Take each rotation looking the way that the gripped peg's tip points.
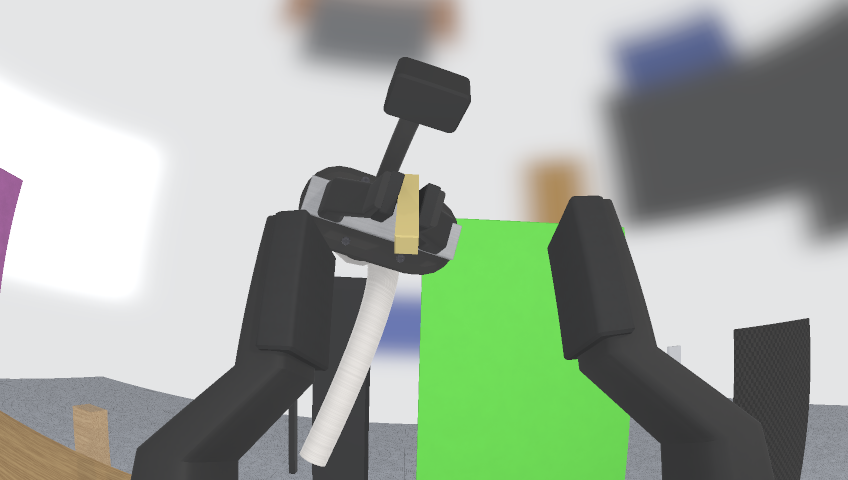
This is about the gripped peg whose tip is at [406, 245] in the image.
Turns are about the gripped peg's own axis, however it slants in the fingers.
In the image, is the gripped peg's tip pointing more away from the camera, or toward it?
toward
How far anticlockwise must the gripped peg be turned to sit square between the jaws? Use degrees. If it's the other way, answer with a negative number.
20
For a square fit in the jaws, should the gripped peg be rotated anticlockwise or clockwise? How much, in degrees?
anticlockwise, 20 degrees
